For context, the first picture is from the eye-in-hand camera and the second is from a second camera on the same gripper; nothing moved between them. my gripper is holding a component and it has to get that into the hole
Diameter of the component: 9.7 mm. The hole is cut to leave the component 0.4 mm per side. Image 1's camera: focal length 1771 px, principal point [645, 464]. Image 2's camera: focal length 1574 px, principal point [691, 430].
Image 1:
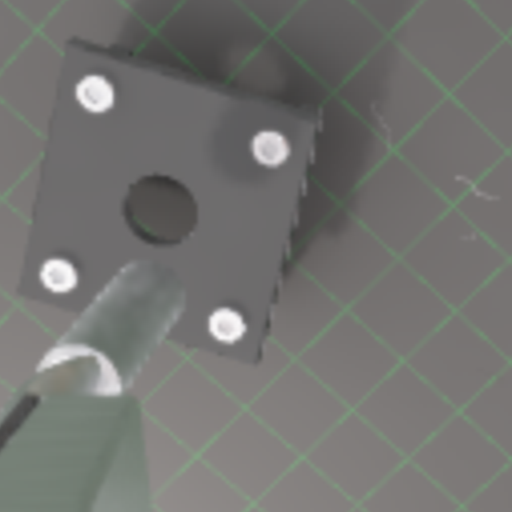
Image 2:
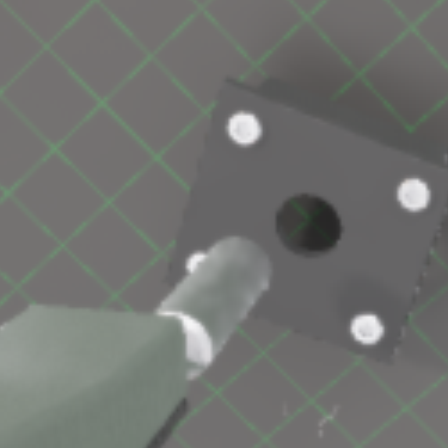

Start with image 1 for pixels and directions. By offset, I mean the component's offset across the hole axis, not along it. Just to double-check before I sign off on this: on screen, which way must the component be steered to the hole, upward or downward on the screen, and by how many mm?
Upward, 7 mm
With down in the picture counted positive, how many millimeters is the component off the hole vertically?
7 mm
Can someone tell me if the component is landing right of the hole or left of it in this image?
It's landing right of it.
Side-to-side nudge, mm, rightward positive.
-2 mm
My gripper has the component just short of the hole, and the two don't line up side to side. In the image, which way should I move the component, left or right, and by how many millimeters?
Left, 2 mm
